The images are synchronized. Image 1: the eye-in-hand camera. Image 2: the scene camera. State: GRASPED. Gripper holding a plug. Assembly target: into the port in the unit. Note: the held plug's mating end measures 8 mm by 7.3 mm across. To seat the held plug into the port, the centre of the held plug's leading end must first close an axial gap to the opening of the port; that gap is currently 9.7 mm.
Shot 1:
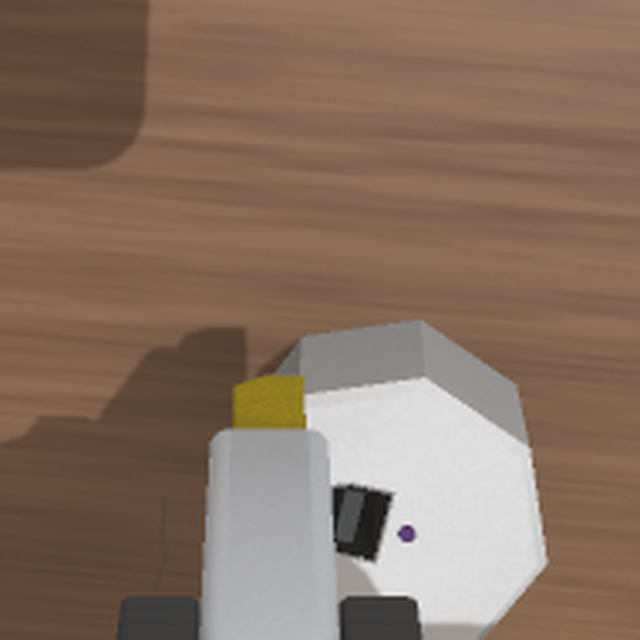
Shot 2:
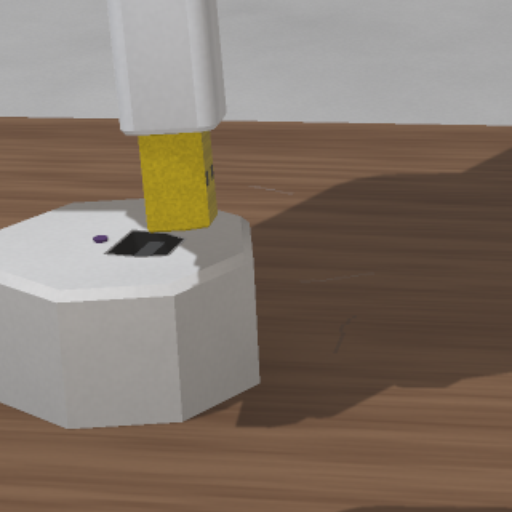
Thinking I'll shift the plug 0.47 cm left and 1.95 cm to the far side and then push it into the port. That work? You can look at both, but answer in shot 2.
Not yet. Swing the plug's tail end 7° to the near side, pivoting on its leading end. Turn it 12° clockwise, as seen from its tail end. Then make that move, and guide it straight in.
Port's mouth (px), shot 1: [349, 520]
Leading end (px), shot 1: [269, 408]
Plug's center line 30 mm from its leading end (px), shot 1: [269, 582]
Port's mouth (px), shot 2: [147, 244]
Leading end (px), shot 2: [184, 223]
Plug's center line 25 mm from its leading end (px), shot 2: [163, 16]
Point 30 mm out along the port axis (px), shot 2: [131, 21]
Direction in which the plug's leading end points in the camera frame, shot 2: [0.08, 0.97, 0.25]
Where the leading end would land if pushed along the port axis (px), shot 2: [189, 297]
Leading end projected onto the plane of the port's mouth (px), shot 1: [274, 371]

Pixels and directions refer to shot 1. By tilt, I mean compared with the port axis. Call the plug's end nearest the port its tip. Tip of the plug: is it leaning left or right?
Left.

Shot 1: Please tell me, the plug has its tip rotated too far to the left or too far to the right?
Too far to the left.

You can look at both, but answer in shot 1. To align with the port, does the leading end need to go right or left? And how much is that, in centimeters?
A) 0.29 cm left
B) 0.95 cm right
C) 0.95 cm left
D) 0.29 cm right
B

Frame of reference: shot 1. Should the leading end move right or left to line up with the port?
Right
